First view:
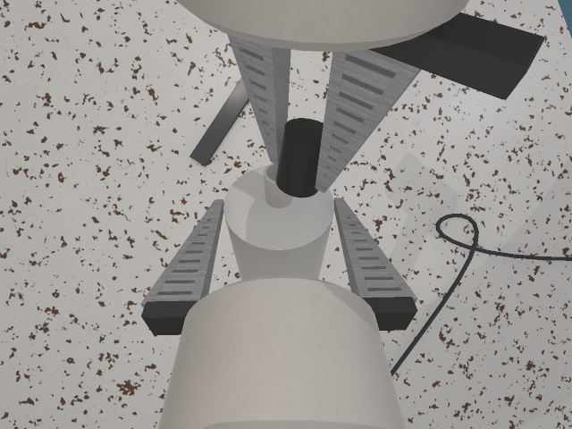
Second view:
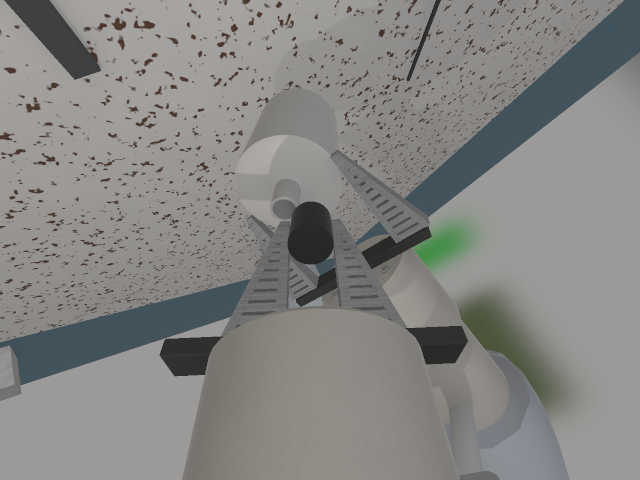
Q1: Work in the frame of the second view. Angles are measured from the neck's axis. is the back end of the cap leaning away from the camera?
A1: no
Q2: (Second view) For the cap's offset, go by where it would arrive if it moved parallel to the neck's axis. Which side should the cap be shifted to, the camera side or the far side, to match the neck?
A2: The camera side, 1.4 mm.
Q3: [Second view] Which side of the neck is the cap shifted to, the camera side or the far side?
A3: The far side, 1.4 mm.
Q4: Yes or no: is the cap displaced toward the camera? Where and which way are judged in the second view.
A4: No
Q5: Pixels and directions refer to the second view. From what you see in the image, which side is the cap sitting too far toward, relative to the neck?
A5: The right
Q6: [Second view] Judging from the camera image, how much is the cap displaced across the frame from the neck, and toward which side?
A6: 13.1 mm toward the right
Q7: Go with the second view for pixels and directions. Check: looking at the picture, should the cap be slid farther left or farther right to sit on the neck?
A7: Farther left
